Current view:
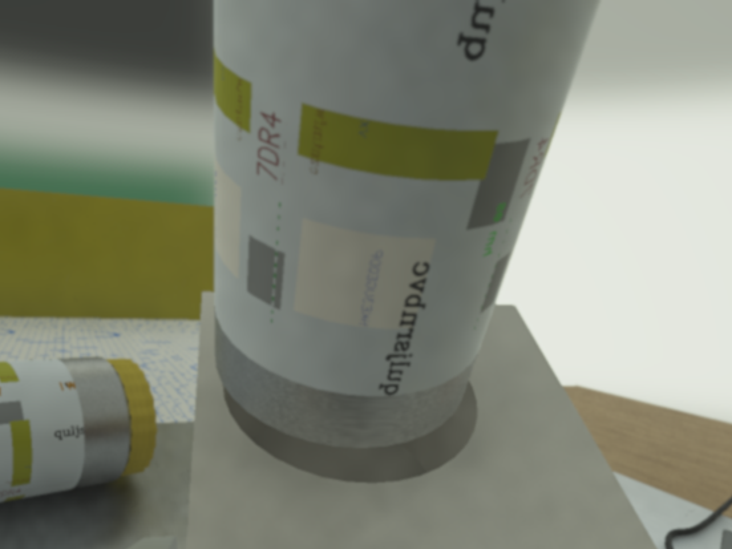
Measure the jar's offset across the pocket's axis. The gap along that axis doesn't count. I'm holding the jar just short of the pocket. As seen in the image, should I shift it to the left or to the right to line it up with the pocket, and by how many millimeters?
To the right, 3.7 mm

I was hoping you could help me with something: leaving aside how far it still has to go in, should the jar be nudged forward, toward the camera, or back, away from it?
back

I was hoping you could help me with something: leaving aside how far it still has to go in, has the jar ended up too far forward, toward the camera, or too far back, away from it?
forward
